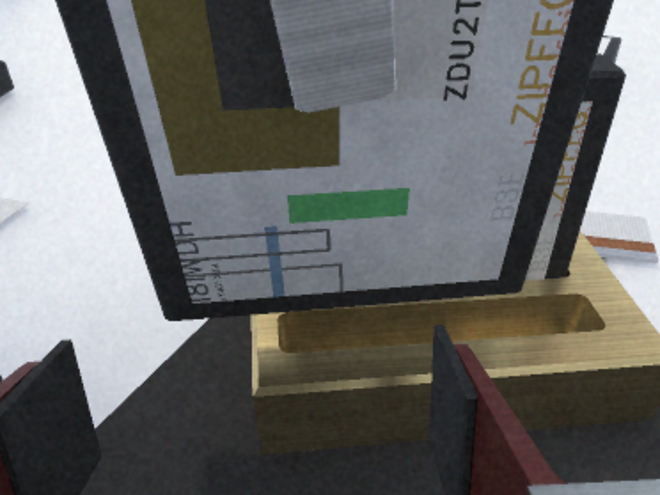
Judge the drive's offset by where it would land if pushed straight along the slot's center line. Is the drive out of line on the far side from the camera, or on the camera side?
On the camera side, 6 mm.
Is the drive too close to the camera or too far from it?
Too close
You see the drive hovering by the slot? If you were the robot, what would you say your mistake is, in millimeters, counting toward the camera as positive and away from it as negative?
+6 mm
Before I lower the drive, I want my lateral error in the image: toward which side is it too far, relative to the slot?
The left.
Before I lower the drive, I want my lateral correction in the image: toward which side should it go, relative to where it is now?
The right.
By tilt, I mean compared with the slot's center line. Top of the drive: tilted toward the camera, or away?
Toward
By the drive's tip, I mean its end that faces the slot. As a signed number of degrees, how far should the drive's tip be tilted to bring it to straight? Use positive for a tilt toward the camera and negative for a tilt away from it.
+9°
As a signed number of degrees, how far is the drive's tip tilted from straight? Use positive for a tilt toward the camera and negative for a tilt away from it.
-9°
